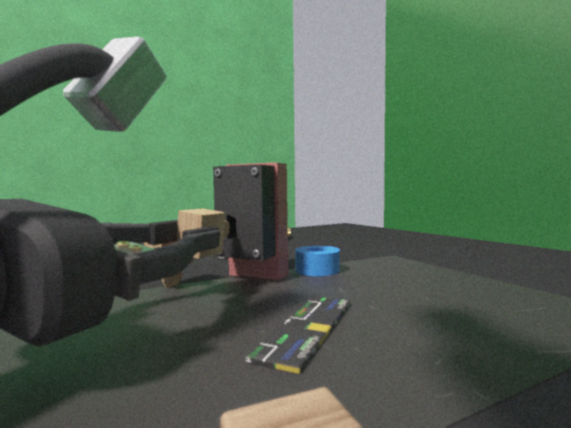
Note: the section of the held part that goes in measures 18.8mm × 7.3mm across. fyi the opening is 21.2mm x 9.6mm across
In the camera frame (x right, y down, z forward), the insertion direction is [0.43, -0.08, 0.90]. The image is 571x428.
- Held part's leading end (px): [226, 228]
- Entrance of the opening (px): [231, 227]
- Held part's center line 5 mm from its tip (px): [222, 228]
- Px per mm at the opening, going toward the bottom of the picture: 1.2
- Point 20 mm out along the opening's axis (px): [217, 230]
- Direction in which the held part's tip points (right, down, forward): [0.47, -0.07, 0.88]
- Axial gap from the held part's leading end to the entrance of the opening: 6.6 mm
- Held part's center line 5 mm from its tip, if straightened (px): [223, 228]
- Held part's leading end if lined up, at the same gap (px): [227, 228]
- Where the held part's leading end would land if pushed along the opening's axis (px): [231, 227]
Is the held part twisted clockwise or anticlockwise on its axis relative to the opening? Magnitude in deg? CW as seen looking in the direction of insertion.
Clockwise, 7°
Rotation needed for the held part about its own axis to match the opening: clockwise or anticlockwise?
Anticlockwise
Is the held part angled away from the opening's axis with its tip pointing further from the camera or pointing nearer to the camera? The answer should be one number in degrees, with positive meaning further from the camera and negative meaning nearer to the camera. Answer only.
-3
